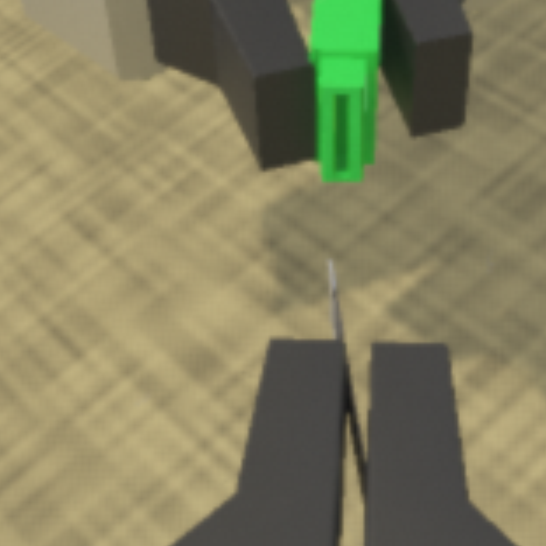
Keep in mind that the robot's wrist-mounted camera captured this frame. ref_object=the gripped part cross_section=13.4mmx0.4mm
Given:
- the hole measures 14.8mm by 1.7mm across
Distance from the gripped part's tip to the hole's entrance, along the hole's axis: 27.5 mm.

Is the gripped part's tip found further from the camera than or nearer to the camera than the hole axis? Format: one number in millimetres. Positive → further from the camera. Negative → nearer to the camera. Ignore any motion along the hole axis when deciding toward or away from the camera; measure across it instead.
-2.5
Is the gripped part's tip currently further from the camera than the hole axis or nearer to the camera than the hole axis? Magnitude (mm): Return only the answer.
2.5 mm nearer
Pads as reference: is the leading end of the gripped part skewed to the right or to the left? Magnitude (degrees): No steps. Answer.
11 deg left
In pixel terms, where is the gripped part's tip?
(331, 296)
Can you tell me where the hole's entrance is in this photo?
(341, 136)
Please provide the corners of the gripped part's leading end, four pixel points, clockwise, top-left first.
(327, 261), (331, 260), (335, 328), (332, 329)
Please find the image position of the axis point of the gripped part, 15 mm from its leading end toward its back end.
(351, 406)
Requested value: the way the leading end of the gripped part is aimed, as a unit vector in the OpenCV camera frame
[-0.18, -0.77, 0.61]
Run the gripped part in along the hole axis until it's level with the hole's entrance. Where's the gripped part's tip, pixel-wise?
(343, 123)
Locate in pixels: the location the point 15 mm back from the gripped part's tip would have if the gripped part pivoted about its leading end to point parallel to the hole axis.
(325, 408)
